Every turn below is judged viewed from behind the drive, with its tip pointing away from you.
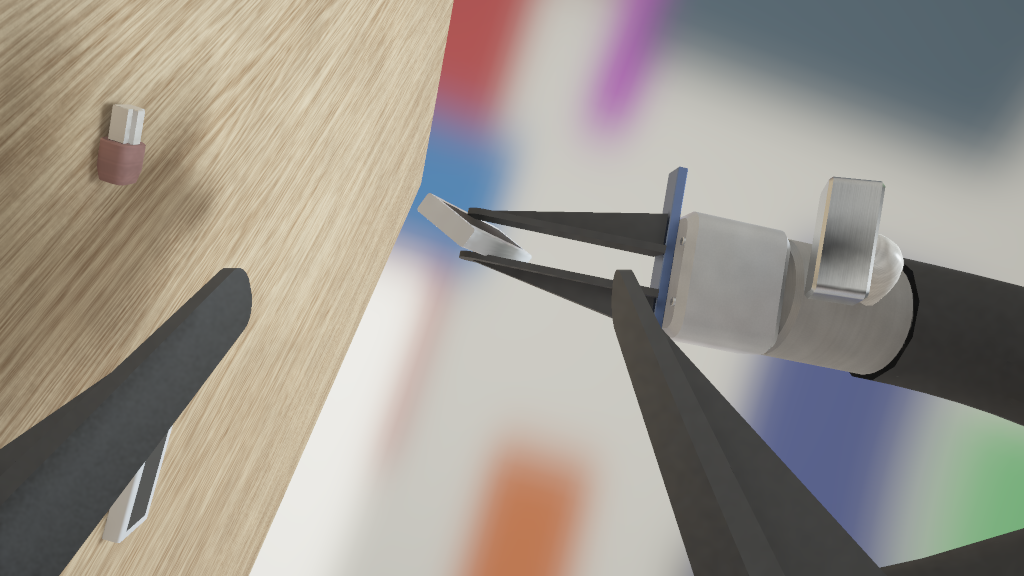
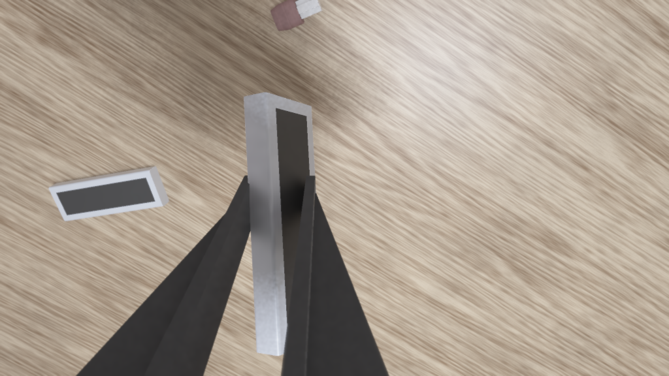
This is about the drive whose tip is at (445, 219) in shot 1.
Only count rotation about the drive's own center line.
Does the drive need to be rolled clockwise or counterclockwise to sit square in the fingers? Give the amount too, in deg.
29° clockwise
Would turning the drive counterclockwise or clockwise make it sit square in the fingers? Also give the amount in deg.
29° clockwise
